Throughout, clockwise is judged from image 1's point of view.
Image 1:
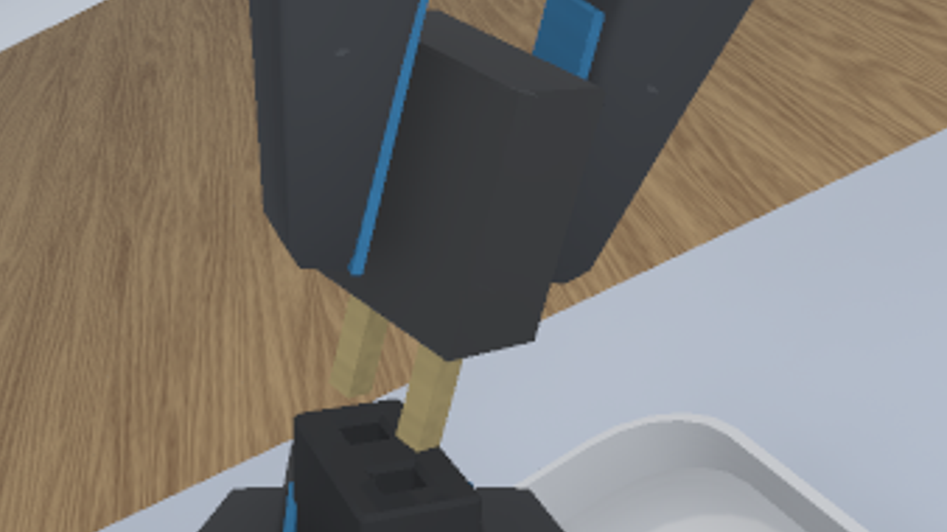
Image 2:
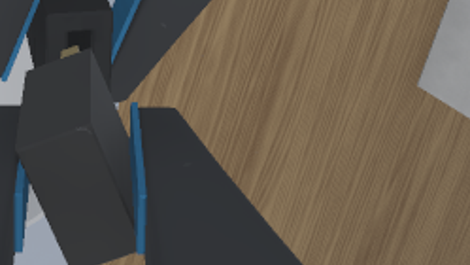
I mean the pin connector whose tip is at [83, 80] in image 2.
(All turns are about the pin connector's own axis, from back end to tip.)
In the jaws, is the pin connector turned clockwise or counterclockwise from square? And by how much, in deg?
Counterclockwise, 22.5 degrees
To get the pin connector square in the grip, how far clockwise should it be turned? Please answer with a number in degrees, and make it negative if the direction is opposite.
22.5
